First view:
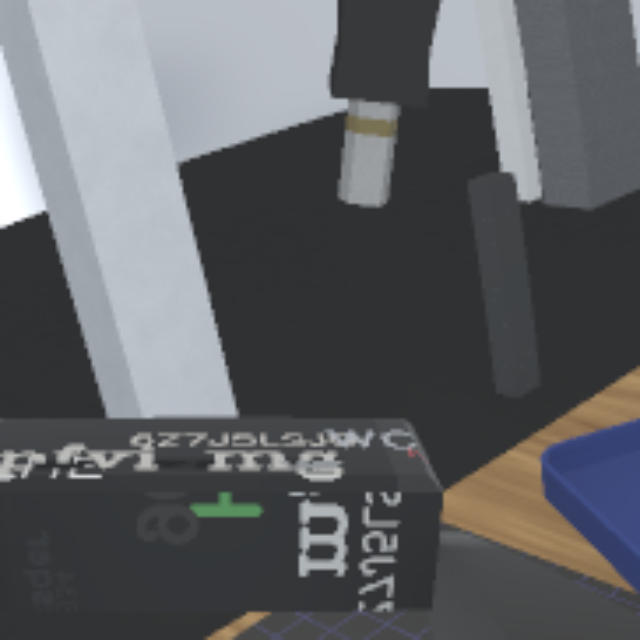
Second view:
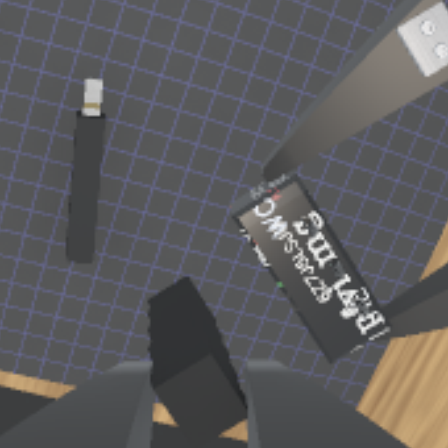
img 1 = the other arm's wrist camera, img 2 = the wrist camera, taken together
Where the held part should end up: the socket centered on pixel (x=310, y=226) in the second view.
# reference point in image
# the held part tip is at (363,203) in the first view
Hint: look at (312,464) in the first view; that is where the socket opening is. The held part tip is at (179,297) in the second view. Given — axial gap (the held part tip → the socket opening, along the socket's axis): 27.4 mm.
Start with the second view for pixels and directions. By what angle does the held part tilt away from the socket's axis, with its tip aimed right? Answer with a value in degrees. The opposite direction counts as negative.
-6
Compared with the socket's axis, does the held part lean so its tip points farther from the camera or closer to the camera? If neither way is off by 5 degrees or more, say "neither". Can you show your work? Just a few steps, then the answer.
If it were straight, the held part would be seen about 19° from end-on
It's seen about 11° from end-on
Its tail end leans 19 - 11 = 8° closer to the camera, so its tip points farther from the camera
Final answer: farther
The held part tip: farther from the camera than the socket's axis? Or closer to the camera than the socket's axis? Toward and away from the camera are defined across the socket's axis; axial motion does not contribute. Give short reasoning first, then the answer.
The second view: tip at (179,297), socket at (310,226)
The first view: tip at (363,203), socket at (312,464)
Let g be the gap along the axis, d the offset away from the second view's camera, and s the offset to the right in the second view
s ≈ -41.5 mm
In the second view it looks 0.5 mm out along the axis: 0.27 g + 0.91 d + 0.31 s = 0.5
In the first view it looks 41.1 mm out along the axis: 0.93 g + 0.12 d - 0.36 s = 41.1
Solving: g = 27.3 mm, d = 6.6 mm
Final answer: farther
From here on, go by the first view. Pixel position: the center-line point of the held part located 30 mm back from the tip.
(385,14)
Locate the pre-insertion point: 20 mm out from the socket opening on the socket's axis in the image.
(317,309)
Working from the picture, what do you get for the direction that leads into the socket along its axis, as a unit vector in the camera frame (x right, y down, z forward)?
[0.00, 0.90, 0.43]
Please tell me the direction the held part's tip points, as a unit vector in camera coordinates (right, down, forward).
[-0.07, 0.83, 0.55]
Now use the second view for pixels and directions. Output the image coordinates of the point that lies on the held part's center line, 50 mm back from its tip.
(188,341)
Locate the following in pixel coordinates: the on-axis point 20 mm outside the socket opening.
(319,242)
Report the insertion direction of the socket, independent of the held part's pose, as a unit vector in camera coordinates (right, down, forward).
[0.03, -0.34, 0.94]
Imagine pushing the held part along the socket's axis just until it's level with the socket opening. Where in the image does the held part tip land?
(182,268)
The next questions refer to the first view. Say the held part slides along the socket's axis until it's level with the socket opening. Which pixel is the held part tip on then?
(356,369)
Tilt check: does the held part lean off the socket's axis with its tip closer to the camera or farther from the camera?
farther
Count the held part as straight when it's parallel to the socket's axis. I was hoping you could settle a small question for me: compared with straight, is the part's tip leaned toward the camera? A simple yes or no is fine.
No
